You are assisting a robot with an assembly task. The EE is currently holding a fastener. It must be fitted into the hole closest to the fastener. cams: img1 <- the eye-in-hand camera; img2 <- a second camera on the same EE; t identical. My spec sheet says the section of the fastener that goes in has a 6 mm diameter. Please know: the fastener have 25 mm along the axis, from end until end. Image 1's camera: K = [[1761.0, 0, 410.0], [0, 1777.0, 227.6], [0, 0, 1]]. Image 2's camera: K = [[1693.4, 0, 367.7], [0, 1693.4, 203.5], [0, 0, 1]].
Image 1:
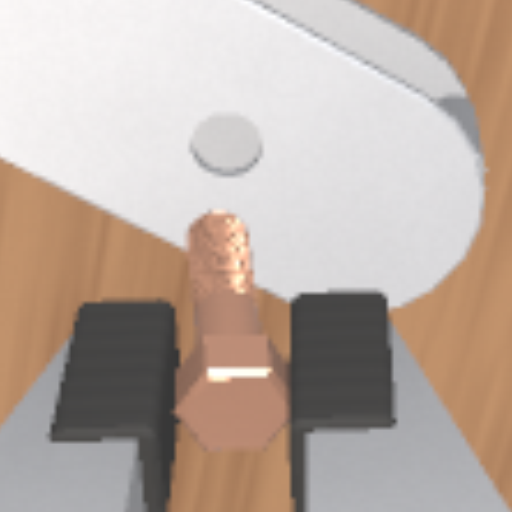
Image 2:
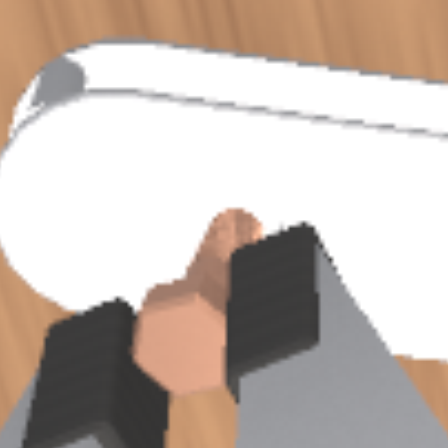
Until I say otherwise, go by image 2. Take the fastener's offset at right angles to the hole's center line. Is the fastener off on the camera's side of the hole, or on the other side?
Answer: the camera's side
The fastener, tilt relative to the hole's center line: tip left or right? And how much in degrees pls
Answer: right, 9°
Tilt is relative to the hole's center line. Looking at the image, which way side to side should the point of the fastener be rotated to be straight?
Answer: Left
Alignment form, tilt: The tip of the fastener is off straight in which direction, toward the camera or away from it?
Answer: The tip is off straight by 4° away from the camera.
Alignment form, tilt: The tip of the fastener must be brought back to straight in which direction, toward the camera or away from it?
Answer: The tip must be brought back 4° toward the camera.
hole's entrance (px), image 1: (226, 145)
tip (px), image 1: (217, 234)
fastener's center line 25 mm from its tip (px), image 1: (237, 411)
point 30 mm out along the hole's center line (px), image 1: (212, 306)
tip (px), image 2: (236, 233)
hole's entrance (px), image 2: (250, 223)
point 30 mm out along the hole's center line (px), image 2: (242, 374)
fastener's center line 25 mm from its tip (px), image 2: (185, 348)
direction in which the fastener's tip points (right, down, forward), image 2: [0.11, -0.39, 0.92]
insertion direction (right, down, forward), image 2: [-0.04, -0.46, 0.89]
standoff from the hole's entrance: 10.3 mm
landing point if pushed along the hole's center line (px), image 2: (240, 187)
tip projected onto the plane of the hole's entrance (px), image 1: (221, 183)
